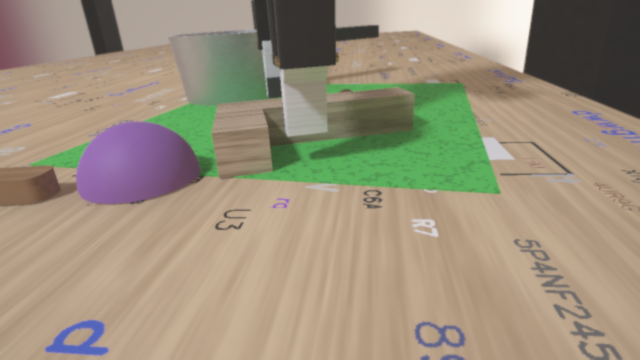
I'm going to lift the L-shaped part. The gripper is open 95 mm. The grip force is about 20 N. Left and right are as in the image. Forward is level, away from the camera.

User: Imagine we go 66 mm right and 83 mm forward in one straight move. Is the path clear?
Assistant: No.
